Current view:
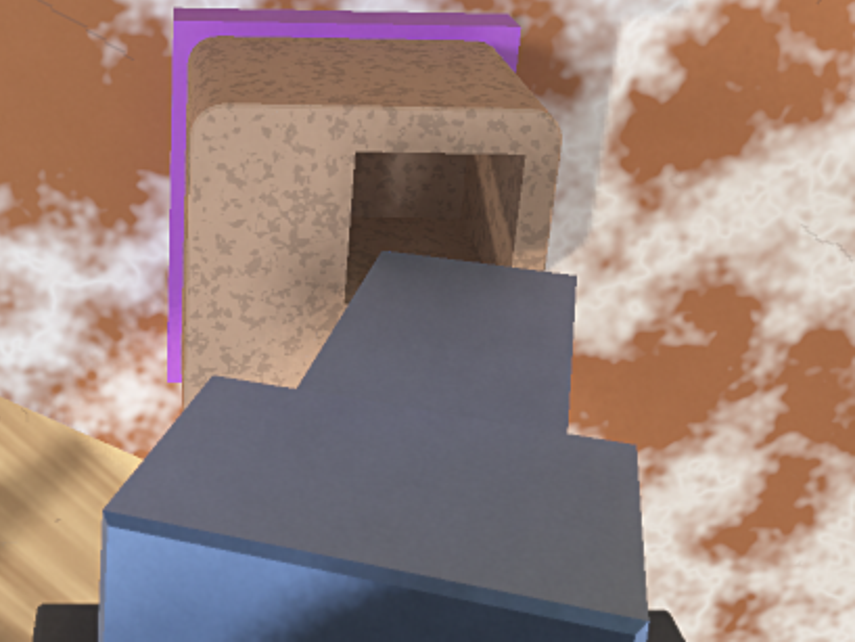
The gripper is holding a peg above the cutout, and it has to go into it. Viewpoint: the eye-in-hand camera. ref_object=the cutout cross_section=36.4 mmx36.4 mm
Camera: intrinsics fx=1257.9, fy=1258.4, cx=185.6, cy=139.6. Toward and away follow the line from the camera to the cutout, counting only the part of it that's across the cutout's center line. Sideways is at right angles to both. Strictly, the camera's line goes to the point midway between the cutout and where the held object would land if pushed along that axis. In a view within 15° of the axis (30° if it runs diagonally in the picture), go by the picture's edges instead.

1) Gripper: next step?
Swing the peg's back end 13° right and 17° to the far side, pivoting on its tip. Shift the peg 3 mm right and 7 mm to the near side. Then guide it straight in.
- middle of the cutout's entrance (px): x=432, y=231
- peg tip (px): x=468, y=353
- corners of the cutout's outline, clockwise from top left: x=355, y=151, x=525, y=154, x=506, y=307, x=343, y=304
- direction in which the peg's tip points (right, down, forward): [0.31, -0.18, 0.94]
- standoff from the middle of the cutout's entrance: 38 mm
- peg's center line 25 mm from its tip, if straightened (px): x=500, y=426
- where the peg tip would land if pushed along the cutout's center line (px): x=430, y=264
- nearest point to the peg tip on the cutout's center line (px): x=472, y=315
